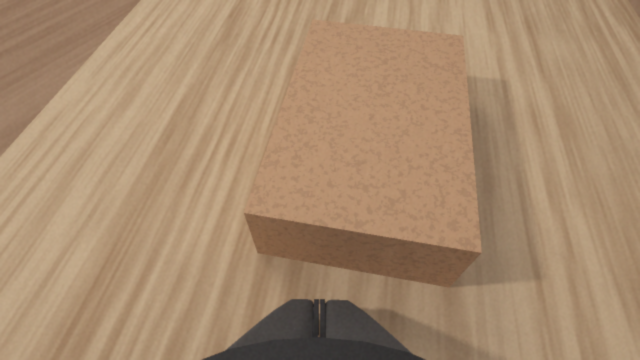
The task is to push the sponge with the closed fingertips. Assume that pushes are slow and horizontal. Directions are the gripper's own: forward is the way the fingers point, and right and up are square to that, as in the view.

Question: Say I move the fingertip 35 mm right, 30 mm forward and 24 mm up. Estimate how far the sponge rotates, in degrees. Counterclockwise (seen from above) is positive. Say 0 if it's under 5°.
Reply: 18

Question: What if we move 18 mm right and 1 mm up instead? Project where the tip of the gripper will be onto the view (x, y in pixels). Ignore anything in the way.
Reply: (377, 315)
